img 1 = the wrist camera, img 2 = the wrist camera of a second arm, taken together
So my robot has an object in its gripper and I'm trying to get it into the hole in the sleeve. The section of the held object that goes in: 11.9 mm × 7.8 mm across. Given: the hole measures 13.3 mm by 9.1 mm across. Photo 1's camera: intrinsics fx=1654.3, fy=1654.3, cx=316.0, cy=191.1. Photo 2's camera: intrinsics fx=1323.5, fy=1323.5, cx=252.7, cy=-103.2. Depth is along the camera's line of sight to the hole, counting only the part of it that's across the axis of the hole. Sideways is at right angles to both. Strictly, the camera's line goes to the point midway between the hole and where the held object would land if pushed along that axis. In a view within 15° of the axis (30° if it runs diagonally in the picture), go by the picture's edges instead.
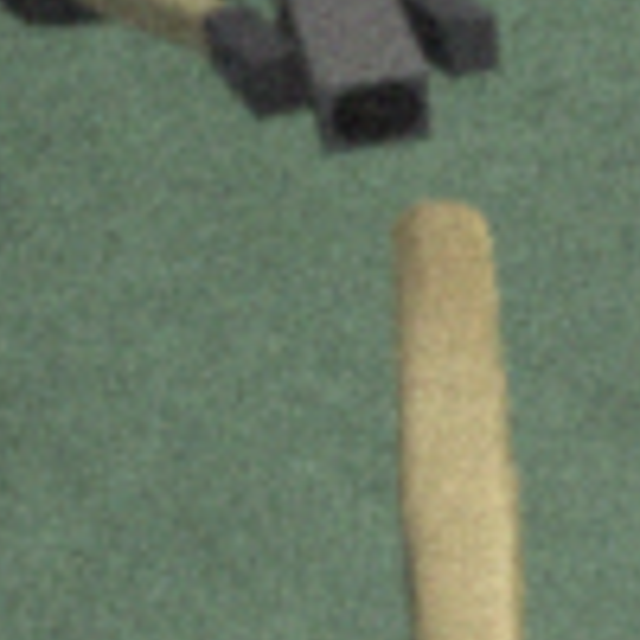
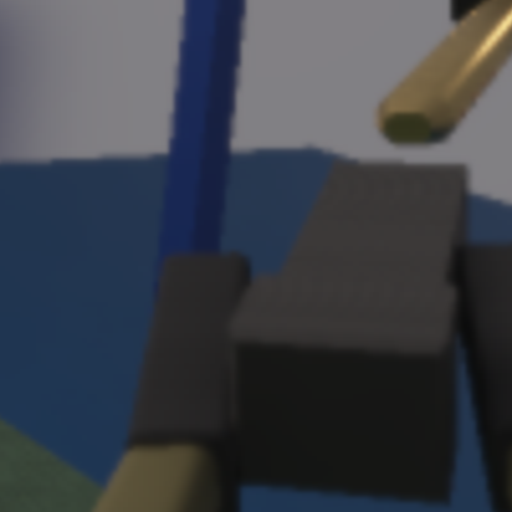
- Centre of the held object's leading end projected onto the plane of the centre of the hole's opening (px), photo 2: [379, 205]
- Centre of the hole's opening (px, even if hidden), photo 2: [402, 207]
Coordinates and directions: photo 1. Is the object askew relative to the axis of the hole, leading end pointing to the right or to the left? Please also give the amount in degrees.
Right, 9°
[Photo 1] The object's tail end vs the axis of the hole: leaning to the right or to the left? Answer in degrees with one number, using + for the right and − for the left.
-9
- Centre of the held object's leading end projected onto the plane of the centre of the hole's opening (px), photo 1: [395, 110]
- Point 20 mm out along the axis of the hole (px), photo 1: [402, 182]
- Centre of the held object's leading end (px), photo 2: [407, 128]
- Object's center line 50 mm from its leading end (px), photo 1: [456, 474]
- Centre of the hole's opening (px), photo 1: [376, 113]
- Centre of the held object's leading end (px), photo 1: [438, 216]
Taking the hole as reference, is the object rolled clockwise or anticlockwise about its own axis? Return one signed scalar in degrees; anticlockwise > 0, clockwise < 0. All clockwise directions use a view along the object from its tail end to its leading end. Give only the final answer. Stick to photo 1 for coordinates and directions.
-9
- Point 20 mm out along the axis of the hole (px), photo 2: [419, 152]
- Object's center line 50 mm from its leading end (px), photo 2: [485, 39]
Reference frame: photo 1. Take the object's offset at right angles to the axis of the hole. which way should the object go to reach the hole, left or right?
left
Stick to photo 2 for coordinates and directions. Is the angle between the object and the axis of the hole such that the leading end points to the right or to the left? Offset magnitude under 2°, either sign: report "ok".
Left
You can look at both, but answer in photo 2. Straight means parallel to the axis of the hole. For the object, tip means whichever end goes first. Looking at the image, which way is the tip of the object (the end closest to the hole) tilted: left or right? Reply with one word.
left
